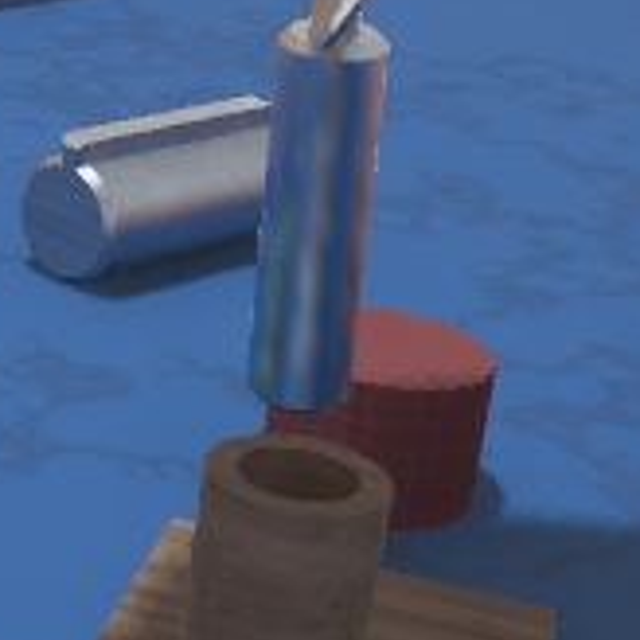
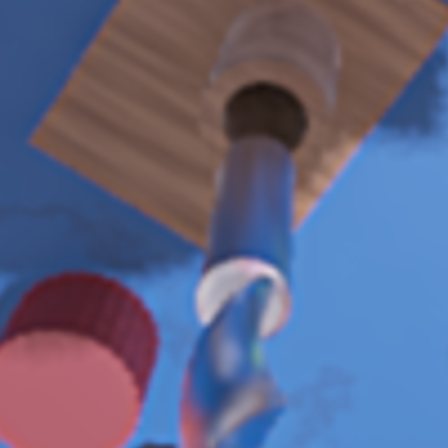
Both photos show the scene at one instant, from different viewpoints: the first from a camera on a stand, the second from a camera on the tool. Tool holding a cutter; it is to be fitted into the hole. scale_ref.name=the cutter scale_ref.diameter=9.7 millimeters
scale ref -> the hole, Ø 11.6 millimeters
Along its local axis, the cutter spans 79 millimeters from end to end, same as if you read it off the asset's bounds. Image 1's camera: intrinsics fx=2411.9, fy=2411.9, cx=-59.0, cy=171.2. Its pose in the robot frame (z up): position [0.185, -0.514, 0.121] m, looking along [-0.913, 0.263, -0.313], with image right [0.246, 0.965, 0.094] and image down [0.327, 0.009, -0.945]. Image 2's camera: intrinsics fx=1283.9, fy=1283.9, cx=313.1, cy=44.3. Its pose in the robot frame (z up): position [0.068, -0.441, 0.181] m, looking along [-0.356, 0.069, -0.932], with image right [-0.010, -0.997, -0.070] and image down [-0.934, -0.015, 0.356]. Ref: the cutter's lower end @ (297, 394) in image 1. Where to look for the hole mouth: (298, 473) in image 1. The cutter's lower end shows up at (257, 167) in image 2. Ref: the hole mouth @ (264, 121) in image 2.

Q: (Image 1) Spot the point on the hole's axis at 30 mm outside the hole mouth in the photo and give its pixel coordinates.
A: (345, 167)

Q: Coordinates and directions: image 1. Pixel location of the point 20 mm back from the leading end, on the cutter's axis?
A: (317, 197)

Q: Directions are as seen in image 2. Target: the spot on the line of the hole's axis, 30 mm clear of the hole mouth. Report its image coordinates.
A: (236, 234)

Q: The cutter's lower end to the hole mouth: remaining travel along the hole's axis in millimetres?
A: 6.4 mm

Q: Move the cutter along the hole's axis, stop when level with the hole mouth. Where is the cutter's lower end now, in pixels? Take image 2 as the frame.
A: (262, 146)

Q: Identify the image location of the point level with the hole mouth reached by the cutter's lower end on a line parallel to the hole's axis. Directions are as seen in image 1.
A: (287, 456)

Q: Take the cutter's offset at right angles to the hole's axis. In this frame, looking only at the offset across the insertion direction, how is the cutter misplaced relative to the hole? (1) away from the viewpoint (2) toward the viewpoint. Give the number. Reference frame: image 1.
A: 1

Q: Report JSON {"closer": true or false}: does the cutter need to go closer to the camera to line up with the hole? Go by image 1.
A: {"closer": true}

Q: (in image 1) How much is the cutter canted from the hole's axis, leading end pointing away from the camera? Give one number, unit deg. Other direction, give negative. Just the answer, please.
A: 5

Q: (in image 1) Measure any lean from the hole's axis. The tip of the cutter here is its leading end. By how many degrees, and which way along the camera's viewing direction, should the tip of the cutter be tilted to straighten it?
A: 5° toward the camera
